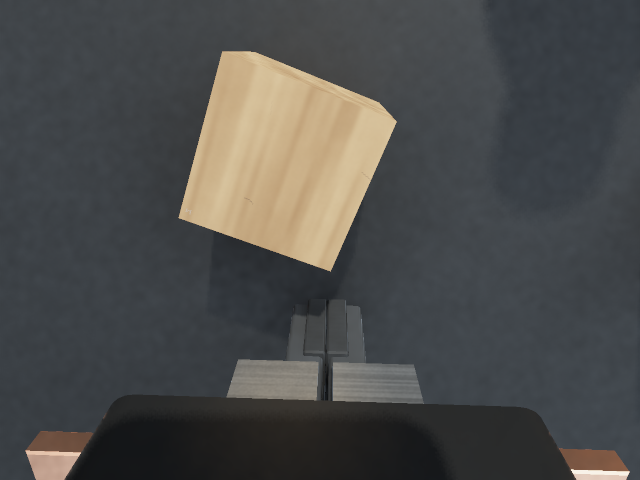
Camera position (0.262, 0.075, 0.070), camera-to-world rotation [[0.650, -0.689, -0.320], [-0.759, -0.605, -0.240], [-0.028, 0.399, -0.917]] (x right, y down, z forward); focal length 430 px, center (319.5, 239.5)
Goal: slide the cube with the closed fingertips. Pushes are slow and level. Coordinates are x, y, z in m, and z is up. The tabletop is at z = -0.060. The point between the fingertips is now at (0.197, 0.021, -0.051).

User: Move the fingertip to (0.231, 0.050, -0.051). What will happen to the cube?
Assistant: It slides, and turns counterclockwise by about 20° (seen from above).

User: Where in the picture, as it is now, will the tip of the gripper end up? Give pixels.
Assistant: (327, 202)

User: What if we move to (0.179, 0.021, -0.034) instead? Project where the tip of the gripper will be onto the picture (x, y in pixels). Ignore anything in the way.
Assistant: (286, 395)
